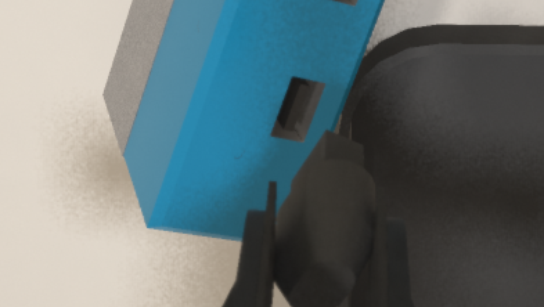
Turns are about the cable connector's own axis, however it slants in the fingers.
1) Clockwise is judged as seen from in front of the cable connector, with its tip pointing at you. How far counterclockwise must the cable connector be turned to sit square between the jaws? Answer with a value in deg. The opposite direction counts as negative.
-25
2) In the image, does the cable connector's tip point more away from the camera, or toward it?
away
